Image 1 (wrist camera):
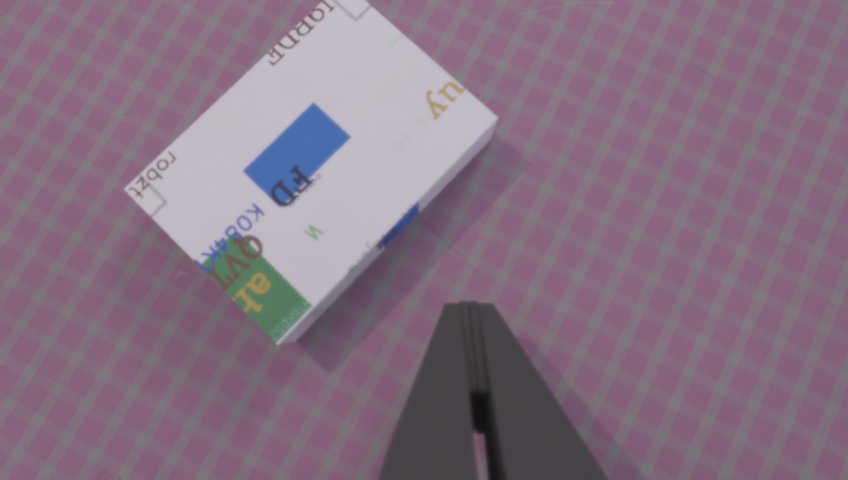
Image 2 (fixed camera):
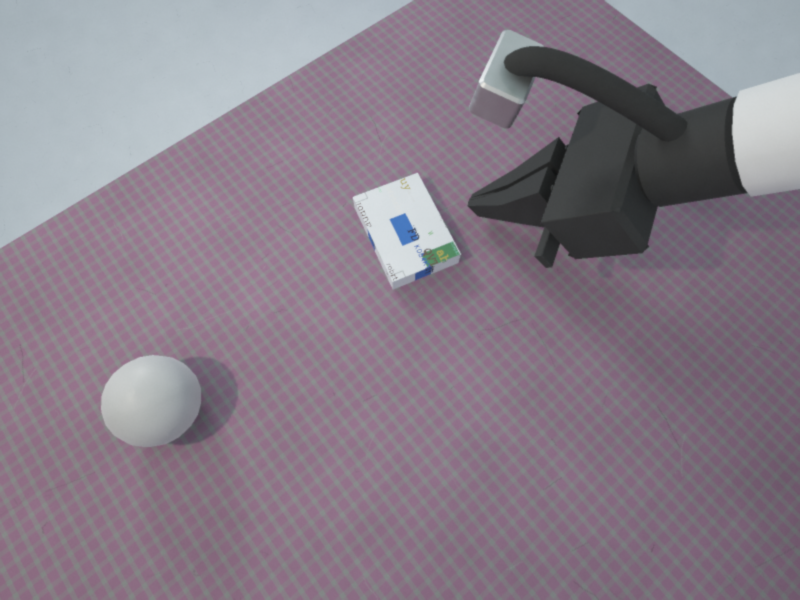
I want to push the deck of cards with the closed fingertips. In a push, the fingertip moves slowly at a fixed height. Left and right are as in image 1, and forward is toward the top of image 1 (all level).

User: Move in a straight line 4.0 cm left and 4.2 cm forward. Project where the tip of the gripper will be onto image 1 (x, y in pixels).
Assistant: (319, 164)

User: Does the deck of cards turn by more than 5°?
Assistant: No

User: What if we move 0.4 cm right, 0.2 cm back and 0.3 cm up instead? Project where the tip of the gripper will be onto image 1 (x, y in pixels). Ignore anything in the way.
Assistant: (483, 331)
